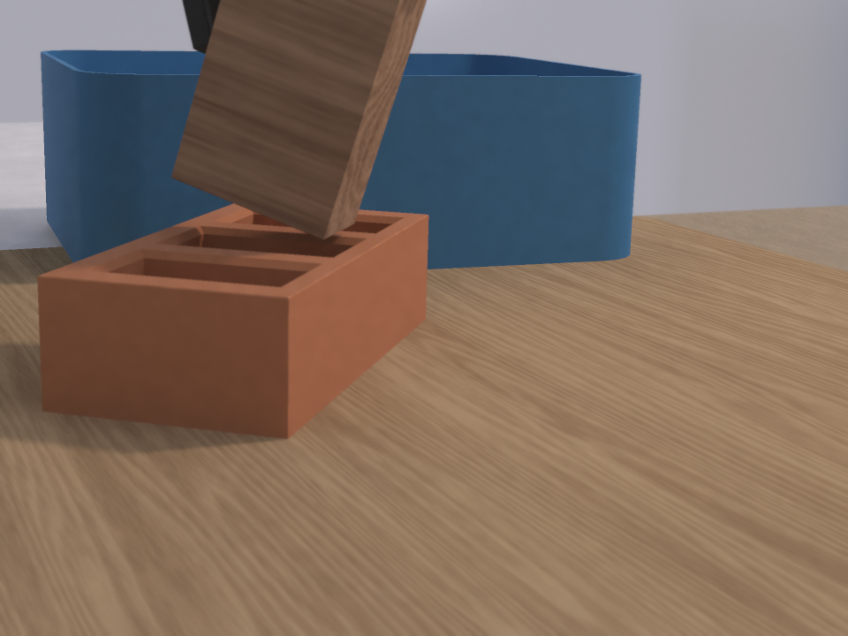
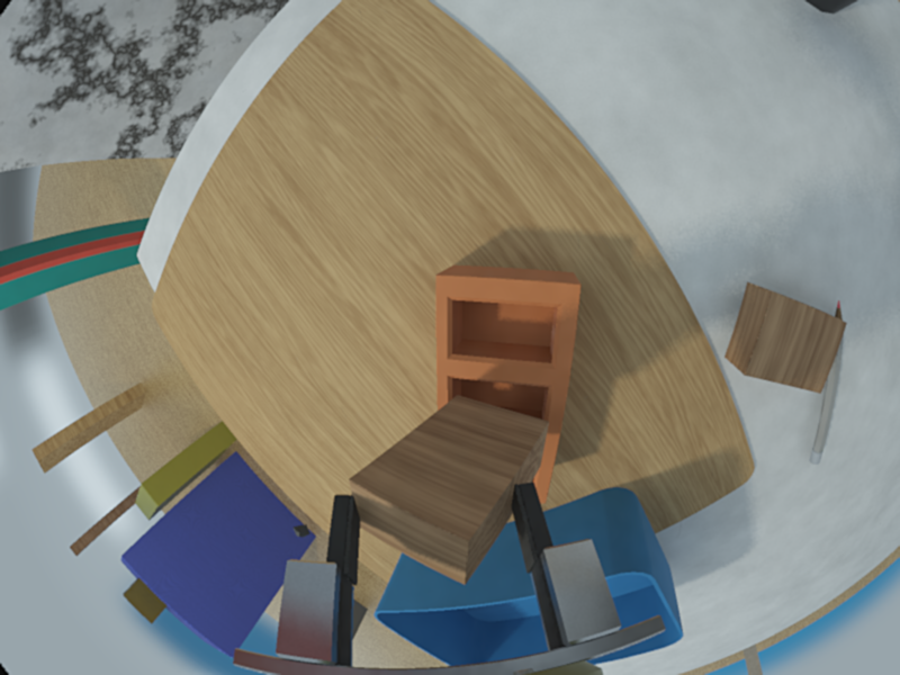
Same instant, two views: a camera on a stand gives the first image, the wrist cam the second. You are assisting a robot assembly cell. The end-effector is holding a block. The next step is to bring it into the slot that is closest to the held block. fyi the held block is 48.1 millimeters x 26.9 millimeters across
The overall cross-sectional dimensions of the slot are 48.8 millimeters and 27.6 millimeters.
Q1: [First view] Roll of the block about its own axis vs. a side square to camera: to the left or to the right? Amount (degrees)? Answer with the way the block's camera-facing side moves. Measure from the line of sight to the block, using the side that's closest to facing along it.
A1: 18° left
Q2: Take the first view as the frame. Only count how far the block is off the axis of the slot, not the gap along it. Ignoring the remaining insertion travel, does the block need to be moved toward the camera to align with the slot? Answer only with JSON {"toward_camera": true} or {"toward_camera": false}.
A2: {"toward_camera": true}
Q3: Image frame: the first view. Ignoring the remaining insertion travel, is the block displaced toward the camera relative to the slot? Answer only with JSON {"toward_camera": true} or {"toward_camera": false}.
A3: {"toward_camera": false}
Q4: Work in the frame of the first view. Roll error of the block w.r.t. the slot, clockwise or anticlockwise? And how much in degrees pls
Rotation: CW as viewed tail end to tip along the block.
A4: 1° clockwise
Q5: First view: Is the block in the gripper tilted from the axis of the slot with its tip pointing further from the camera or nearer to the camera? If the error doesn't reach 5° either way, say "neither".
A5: further
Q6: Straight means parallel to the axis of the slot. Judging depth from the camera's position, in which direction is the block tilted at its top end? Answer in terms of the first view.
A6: Toward the camera's position
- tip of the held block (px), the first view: (264, 201)
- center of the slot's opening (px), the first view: (263, 240)
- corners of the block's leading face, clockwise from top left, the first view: (170, 178), (210, 166), (353, 224), (323, 240)
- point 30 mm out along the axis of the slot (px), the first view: (263, 135)
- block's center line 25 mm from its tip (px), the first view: (288, 120)
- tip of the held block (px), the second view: (498, 430)
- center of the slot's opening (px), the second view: (497, 408)
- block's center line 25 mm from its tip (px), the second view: (475, 458)
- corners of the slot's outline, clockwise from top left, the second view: (451, 379), (548, 388), (541, 435), (451, 424)
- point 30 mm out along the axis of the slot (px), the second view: (489, 442)
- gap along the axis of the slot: 10 mm
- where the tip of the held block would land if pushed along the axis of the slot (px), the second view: (501, 420)
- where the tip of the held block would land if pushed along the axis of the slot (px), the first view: (264, 236)
